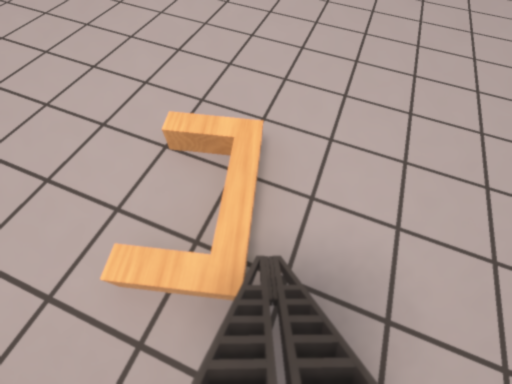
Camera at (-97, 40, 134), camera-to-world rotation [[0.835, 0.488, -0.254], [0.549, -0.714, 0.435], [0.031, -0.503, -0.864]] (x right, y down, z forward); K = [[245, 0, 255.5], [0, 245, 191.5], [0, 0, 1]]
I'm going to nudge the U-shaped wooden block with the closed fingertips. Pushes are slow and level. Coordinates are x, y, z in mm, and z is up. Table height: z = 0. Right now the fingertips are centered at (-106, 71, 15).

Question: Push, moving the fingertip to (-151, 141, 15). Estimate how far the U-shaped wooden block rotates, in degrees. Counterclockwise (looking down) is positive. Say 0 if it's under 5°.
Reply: 0
